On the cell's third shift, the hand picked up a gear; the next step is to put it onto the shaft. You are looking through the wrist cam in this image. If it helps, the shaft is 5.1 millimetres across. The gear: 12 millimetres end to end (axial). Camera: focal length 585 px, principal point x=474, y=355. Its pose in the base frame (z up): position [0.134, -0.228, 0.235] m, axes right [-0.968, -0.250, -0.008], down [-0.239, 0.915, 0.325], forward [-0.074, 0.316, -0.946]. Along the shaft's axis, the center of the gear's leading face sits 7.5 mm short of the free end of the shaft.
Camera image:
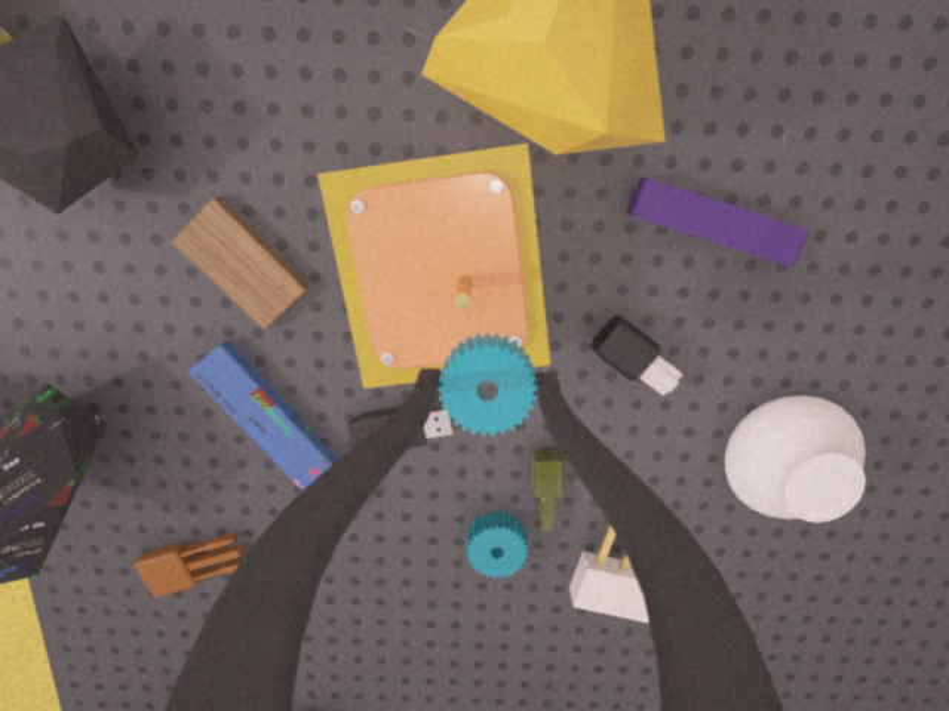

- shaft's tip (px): x=462, y=301
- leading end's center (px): x=488, y=376
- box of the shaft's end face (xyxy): [454, 293, 471, 309]
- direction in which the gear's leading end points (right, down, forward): [0.03, -0.31, 0.95]
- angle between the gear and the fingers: 0.8°
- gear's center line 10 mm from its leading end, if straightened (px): x=488, y=388
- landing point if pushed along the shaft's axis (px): x=487, y=367
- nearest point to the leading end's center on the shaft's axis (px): x=462, y=307

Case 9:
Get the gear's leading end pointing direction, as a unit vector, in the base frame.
[-0.03, 0.01, -1.00]

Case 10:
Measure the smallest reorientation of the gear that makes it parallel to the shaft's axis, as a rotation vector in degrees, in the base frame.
[-1, -2, 0]

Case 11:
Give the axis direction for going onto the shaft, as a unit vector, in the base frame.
[0.00, 0.00, -1.00]

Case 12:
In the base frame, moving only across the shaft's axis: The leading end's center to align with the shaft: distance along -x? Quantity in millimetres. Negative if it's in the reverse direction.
-12.9

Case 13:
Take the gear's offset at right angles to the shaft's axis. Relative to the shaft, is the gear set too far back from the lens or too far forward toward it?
Too far back from the lens, 21.3 mm.

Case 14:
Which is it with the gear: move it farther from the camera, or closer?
Move it closer to the camera, 21.3 mm.

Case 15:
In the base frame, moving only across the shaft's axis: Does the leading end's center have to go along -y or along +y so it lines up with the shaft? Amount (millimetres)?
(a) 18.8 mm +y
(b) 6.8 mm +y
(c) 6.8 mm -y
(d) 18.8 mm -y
d
